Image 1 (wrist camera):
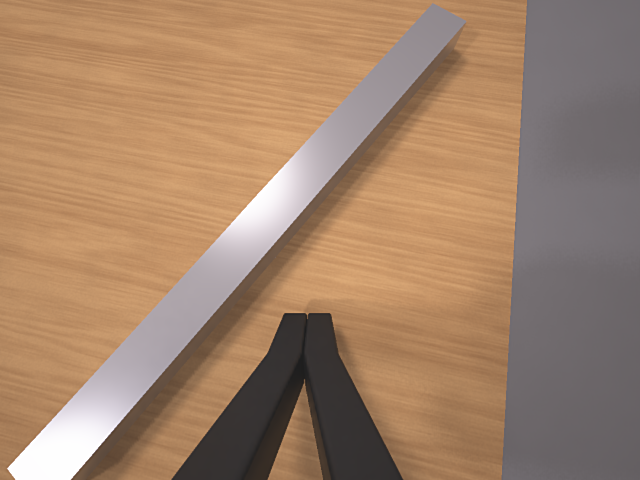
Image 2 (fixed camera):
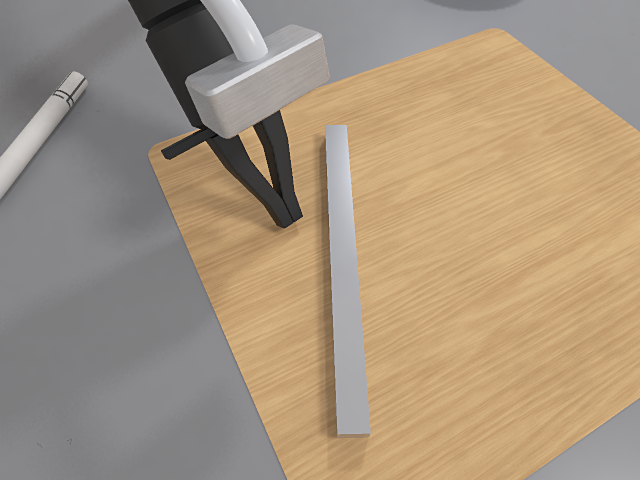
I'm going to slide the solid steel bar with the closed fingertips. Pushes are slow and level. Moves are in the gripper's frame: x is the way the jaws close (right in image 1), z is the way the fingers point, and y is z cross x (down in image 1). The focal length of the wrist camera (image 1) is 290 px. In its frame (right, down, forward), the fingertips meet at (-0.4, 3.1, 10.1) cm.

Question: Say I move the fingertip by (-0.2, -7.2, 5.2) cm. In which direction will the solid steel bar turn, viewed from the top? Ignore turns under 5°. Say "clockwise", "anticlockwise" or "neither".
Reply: anticlockwise

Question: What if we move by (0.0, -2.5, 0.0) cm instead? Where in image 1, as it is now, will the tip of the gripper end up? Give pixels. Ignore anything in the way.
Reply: (305, 262)

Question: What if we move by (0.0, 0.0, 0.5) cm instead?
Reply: (308, 320)
